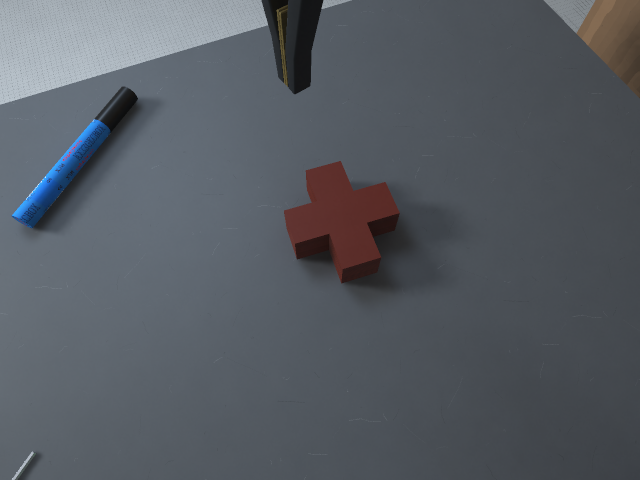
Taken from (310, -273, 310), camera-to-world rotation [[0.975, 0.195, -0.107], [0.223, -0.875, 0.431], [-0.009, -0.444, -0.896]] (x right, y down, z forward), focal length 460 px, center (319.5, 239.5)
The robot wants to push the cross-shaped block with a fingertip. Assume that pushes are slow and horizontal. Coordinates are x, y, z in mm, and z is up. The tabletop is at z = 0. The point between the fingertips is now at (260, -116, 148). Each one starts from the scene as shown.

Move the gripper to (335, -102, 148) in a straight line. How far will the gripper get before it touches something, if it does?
All the way

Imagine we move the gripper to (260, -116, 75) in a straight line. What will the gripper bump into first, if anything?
Nothing

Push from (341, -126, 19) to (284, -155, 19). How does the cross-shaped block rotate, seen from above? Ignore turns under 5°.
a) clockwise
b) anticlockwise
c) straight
a

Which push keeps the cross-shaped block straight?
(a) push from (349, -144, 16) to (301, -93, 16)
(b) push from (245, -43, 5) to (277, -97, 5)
(b)

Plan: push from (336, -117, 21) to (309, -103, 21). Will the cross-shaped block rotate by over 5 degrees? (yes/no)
yes

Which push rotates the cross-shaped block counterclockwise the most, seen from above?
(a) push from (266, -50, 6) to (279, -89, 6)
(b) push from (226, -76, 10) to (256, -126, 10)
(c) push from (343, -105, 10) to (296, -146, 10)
(b)
